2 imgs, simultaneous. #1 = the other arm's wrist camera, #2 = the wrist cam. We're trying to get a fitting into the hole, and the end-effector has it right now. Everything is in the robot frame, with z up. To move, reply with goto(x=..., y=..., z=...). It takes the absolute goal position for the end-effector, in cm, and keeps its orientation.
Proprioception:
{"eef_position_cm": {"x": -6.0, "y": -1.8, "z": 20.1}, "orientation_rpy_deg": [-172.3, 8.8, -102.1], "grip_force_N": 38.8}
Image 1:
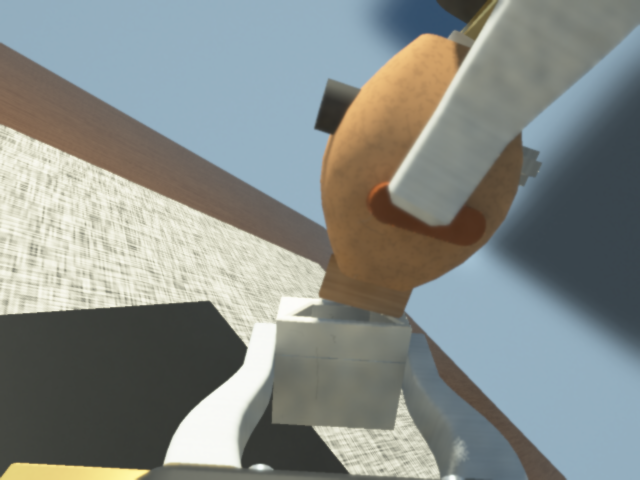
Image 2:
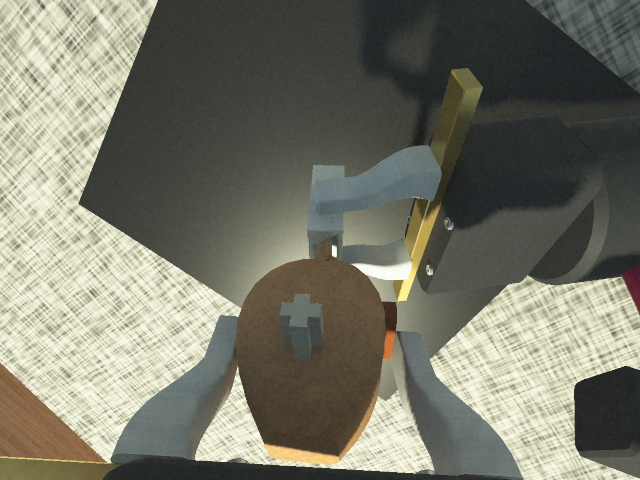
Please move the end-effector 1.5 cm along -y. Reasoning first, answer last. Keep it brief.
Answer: Now at {"x": -6.0, "y": -1.8, "z": 20.1}
Move by {"x": 0.0, "y": -1.5, "z": 0.0}
x: -6.0 + 0.0 = -6.0
y: -1.8 - 1.5 = -3.3
z: 20.1 + 0.0 = 20.1
Final answer: goto(x=-6.0, y=-3.3, z=20.1)

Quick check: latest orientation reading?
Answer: [-172.3, 8.8, -102.1]
